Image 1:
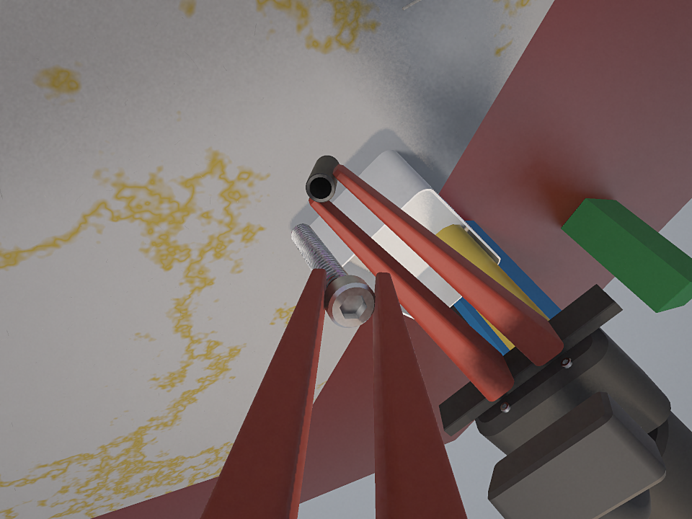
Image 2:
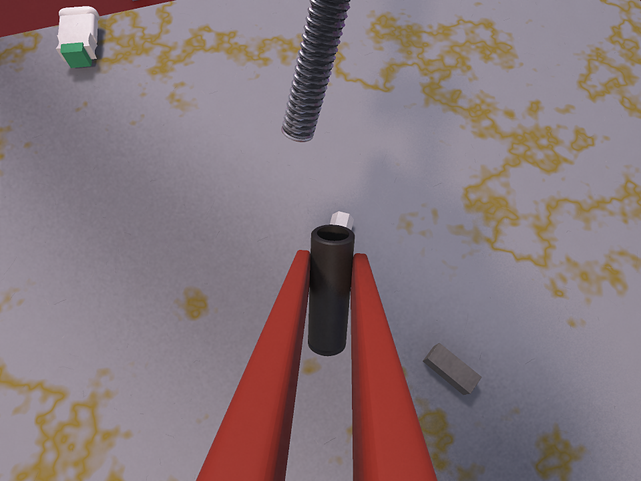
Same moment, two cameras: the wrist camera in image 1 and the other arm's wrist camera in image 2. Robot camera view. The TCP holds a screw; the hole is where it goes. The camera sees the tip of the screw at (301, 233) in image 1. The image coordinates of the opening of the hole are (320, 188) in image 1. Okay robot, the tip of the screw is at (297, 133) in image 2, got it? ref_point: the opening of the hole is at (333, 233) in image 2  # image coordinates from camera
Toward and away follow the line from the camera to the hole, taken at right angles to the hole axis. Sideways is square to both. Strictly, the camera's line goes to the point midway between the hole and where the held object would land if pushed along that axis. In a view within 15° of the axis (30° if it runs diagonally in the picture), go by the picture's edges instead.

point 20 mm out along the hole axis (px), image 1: (315, 202)
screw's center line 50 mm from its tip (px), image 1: (346, 297)
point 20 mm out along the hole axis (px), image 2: (337, 161)
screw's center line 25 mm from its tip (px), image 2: (324, 23)
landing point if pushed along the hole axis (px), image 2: (295, 236)
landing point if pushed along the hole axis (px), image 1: (310, 211)

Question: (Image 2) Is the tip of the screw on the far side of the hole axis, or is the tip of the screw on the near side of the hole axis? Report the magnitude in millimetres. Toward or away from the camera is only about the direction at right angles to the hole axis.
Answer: near side, 2.7 mm

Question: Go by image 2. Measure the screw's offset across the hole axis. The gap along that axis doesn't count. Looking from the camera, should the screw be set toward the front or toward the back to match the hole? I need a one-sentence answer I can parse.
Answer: It should be set toward the back.

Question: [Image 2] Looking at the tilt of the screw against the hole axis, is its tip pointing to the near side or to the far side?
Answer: far side

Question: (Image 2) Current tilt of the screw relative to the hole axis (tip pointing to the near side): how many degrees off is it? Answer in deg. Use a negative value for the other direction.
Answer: -16

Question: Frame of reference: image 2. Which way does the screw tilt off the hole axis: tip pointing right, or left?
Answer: left

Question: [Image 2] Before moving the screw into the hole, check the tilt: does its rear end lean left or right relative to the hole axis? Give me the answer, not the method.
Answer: right

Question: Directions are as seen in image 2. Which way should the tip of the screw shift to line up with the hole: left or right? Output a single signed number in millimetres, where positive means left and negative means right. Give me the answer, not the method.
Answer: -9.9

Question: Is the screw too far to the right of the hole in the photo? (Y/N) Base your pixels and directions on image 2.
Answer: N
